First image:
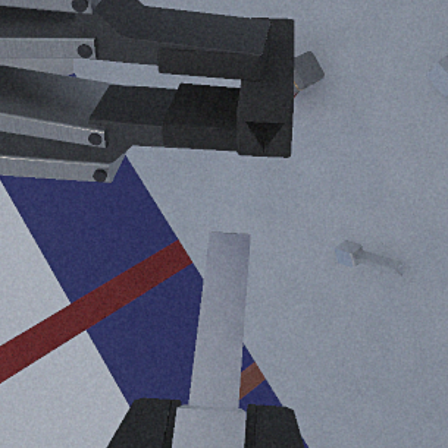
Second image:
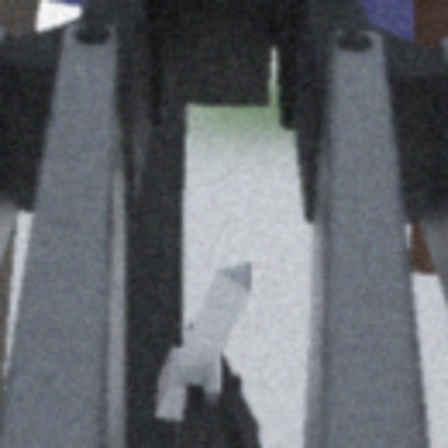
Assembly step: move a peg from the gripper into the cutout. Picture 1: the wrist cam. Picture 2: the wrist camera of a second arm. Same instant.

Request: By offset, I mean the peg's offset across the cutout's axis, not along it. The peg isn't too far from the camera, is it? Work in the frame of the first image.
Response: No, it isn't.
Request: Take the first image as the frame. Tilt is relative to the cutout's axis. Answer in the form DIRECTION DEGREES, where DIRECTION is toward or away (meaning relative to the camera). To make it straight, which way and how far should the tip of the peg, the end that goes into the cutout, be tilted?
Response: away 14.0
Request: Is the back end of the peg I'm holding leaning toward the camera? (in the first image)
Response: No.
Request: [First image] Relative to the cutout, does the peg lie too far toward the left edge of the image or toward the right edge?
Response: It lies too far toward the left edge.
